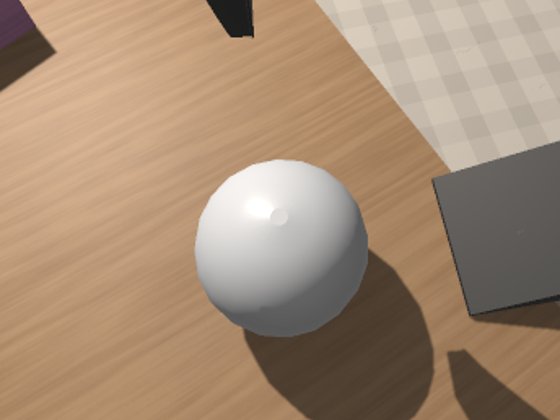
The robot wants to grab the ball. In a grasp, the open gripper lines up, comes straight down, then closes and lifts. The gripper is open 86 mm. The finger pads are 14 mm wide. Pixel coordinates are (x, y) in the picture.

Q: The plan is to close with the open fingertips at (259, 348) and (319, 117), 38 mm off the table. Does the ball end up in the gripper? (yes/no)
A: yes
